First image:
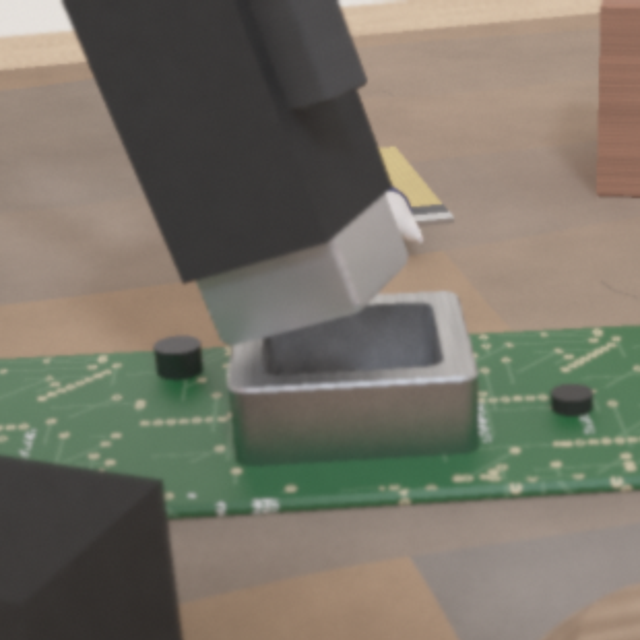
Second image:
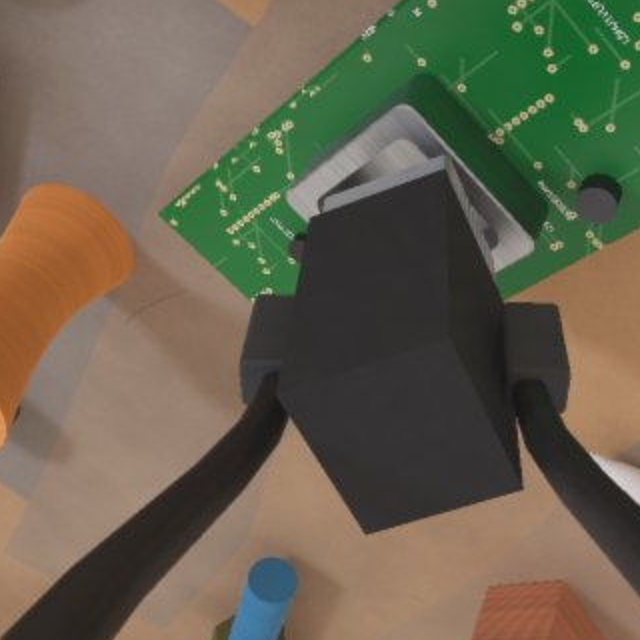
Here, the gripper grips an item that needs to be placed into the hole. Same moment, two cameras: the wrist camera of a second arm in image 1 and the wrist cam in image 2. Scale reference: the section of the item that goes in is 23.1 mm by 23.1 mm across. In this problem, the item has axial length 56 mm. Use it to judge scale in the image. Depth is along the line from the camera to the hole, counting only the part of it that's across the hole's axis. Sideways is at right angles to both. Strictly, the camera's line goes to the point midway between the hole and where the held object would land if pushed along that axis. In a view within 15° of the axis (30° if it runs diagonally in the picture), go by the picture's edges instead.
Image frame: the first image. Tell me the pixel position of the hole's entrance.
x=350, y=336

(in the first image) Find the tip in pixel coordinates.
x=319, y=304

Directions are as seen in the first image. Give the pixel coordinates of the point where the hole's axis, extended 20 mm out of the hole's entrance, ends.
x=342, y=206

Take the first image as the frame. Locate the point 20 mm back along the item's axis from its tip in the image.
x=267, y=174

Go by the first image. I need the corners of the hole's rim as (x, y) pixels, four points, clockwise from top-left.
x=263, y=309, x=431, y=301, x=445, y=366, x=260, y=376

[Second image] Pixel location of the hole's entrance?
x=406, y=222

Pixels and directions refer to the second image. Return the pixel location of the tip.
x=410, y=228

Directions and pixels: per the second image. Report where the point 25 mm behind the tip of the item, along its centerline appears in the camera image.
x=408, y=309

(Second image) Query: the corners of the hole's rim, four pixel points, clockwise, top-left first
x=311, y=203, x=404, y=133, x=505, y=242, x=407, y=300

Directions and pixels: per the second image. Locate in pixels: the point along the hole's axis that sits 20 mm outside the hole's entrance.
x=367, y=290

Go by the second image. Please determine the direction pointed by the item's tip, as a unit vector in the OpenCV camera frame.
[-0.01, -0.59, 0.81]

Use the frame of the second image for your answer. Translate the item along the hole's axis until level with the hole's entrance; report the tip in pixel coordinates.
x=420, y=210

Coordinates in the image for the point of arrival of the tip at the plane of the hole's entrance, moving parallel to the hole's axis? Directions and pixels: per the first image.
x=321, y=339

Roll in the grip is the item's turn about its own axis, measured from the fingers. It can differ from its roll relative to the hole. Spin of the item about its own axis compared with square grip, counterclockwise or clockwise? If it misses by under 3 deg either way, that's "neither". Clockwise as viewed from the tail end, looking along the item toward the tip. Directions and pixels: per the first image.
Counterclockwise

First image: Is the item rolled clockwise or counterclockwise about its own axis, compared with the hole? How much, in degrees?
22 deg clockwise

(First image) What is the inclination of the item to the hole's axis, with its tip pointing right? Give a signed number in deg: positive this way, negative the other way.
+18

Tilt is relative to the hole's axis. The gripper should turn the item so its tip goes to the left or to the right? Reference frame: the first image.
So the tip goes to the left.

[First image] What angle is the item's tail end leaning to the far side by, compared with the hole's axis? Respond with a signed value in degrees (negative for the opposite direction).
+8

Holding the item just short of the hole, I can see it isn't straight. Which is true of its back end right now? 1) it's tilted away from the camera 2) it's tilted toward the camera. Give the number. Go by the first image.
1
